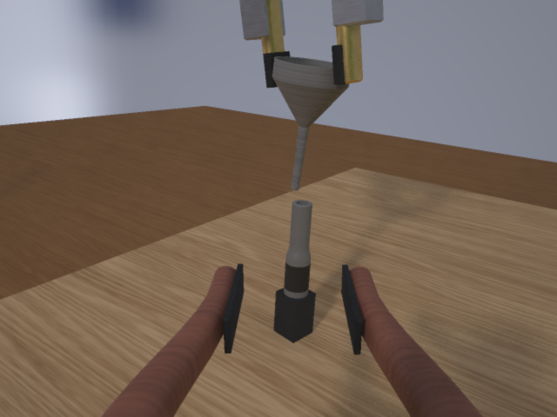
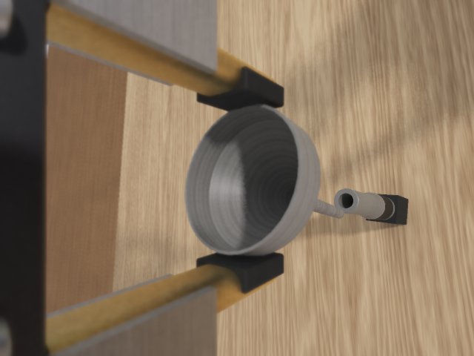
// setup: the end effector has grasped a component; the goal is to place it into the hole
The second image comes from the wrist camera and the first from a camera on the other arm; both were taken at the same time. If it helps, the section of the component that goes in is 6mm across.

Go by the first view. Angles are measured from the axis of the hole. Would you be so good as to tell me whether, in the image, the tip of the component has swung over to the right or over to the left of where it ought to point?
It has swung 4° over to the left.
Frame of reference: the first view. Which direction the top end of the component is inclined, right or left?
It is inclined to the right.
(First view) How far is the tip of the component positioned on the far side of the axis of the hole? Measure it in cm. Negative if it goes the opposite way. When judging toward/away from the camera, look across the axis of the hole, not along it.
0.4
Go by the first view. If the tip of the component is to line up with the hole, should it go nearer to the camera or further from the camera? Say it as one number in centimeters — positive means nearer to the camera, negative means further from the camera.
0.4
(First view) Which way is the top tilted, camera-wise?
Toward the camera.
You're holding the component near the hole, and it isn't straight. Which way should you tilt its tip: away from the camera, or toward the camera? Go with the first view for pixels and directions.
toward
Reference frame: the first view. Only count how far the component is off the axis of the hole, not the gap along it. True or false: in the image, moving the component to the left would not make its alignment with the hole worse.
False
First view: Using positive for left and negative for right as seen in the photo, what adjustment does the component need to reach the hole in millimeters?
-5 mm
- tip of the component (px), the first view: (294, 189)
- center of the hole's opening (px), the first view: (302, 202)
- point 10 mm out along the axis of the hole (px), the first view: (303, 187)
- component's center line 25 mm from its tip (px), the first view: (300, 149)
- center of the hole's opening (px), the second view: (345, 200)
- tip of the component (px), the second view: (339, 213)
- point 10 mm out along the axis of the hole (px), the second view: (337, 199)
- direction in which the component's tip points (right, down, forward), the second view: [0.65, 0.23, 0.72]
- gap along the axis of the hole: 0.7 cm
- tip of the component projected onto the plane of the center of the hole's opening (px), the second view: (344, 214)
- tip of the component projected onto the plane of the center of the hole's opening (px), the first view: (294, 200)
